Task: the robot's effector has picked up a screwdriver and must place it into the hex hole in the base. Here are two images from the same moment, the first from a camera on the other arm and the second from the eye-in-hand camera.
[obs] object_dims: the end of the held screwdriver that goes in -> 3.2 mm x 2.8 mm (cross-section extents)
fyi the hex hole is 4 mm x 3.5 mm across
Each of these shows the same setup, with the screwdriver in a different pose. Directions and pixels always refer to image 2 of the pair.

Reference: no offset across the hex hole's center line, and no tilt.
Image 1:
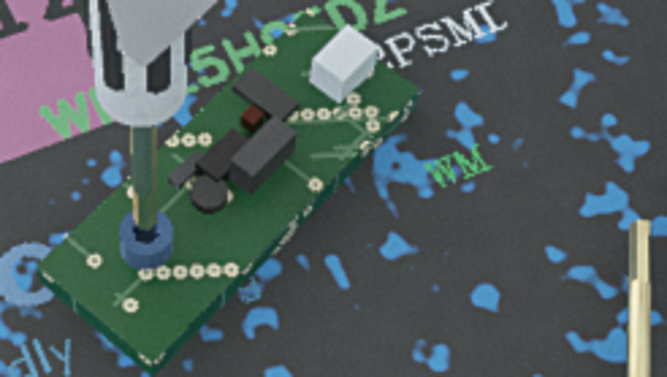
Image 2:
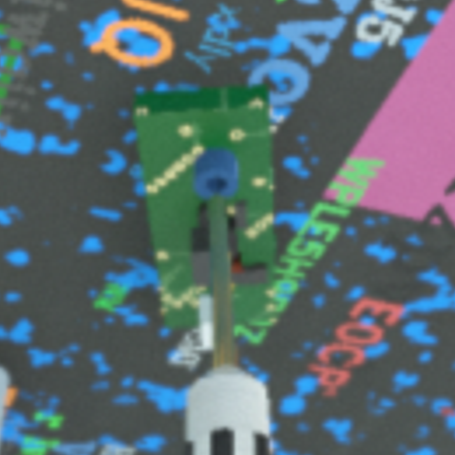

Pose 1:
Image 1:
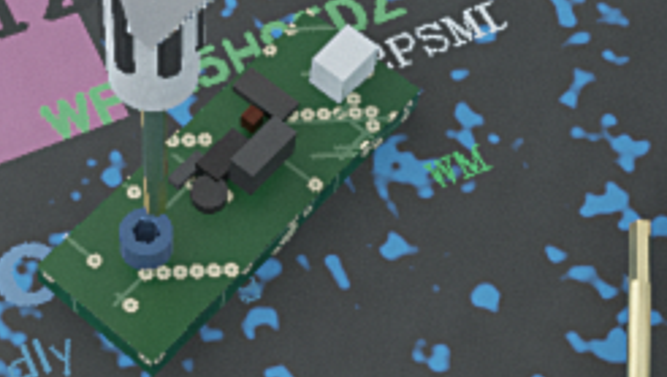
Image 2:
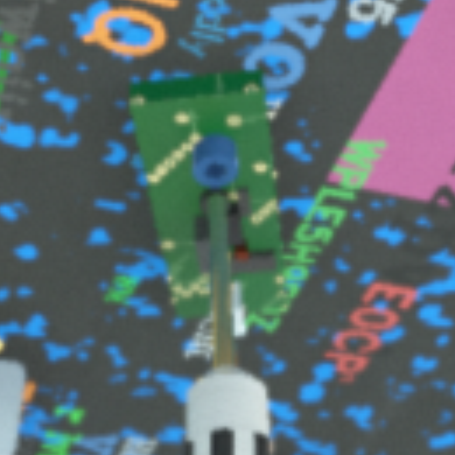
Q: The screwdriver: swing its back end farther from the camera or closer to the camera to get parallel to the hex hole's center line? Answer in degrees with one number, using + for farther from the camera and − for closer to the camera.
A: 0

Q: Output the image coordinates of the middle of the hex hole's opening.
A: [215, 171]

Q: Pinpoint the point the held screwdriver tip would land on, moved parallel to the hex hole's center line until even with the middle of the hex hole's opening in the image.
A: [216, 180]
